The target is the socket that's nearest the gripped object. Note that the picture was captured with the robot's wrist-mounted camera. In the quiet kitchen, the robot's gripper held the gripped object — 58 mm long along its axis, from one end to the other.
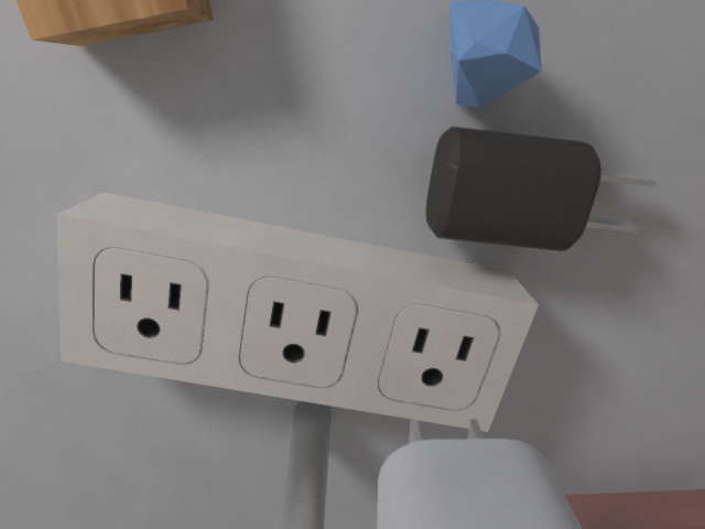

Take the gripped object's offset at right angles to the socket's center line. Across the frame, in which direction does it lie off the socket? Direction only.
left
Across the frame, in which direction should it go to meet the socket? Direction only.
right
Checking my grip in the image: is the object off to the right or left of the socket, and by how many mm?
Left, 5.5 mm
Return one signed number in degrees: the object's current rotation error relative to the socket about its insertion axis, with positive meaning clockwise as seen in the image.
-12
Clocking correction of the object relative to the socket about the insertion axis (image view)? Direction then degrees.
CW 12 deg
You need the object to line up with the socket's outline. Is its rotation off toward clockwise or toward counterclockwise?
It's off toward counterclockwise.
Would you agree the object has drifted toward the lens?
No
